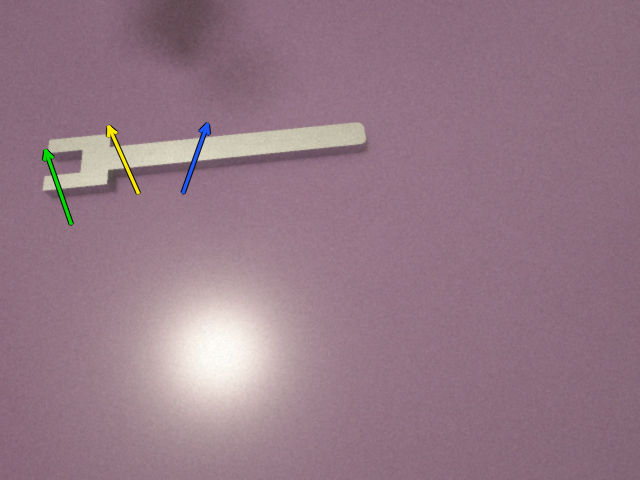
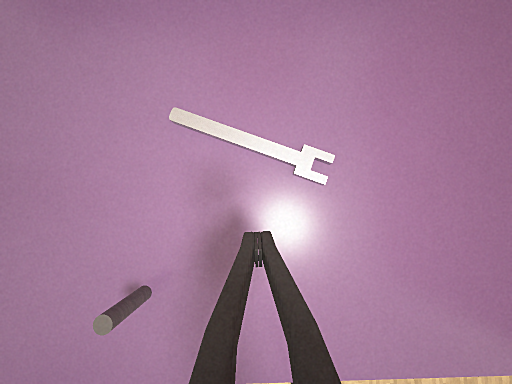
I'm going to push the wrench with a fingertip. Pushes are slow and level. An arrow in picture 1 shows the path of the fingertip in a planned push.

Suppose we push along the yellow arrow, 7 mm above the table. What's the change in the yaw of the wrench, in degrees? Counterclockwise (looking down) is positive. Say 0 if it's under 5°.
-24
